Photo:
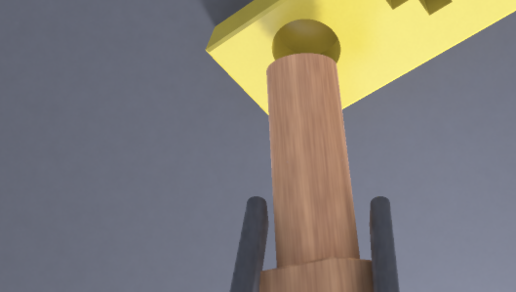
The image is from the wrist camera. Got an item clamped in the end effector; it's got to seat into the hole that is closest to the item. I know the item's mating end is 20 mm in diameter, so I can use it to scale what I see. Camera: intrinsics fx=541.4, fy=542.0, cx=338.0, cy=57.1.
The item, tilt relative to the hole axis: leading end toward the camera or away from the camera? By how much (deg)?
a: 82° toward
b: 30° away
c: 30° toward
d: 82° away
c
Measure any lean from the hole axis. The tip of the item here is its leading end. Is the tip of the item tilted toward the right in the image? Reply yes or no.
no
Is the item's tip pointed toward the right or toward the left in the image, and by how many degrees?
Toward the left, 10°
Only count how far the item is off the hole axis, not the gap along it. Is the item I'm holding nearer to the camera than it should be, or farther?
It's farther than it should be.
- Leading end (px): (301, 70)
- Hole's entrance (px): (306, 49)
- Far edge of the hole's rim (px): (303, 78)
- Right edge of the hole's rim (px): (340, 53)
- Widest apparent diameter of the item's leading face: 70 px
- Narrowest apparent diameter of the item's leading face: 31 px
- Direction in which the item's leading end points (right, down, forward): [-0.11, -0.88, 0.46]
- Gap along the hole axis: 10.0 mm
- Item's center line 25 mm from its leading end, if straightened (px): (295, 125)
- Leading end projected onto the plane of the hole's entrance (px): (303, 51)
